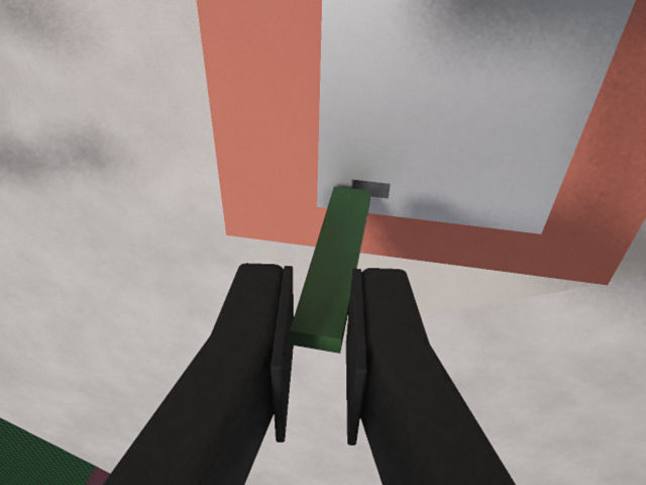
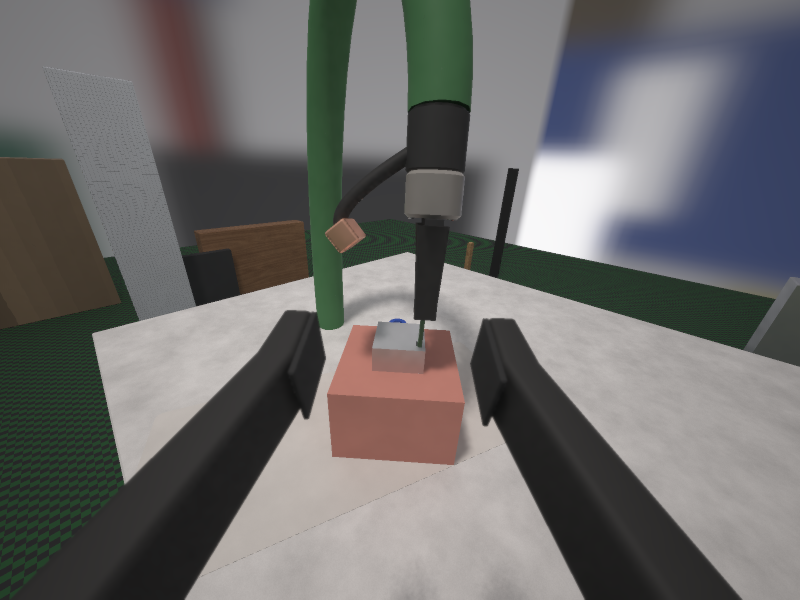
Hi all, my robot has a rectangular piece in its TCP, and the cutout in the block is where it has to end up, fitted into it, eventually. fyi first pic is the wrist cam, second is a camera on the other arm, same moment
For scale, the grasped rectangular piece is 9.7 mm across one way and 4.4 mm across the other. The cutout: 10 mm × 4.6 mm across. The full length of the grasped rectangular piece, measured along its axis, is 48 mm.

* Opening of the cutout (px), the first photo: [370, 189]
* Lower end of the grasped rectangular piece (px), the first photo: [351, 195]
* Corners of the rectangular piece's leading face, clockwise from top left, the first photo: [333, 186], [371, 191], [369, 204], [333, 200]
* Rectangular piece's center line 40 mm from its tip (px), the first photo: [323, 310]
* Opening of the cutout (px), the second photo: [418, 343]
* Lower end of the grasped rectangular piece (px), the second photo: [419, 344]
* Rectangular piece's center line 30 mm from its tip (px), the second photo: [422, 321]
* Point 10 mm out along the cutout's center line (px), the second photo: [418, 336]
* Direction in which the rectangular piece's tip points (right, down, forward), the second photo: [-0.07, 0.89, 0.44]
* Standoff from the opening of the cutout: 1.8 mm
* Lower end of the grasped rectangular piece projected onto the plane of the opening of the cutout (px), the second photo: [419, 346]
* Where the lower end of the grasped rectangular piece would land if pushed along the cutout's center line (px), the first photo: [352, 191]

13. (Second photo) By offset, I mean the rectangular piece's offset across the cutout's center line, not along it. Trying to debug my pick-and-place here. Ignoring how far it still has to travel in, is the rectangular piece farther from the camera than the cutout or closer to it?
Closer

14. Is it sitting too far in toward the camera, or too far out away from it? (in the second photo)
Too far in toward the camera

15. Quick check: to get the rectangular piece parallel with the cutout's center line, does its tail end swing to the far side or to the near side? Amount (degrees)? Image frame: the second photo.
Far side, 1 degree

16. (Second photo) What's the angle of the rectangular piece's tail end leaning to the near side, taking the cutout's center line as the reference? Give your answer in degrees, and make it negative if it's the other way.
1

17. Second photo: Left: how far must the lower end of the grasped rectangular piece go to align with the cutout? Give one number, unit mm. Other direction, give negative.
1.8

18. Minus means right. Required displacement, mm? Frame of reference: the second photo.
1.8 mm

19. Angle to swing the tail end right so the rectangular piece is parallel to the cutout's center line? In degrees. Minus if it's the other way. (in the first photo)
1
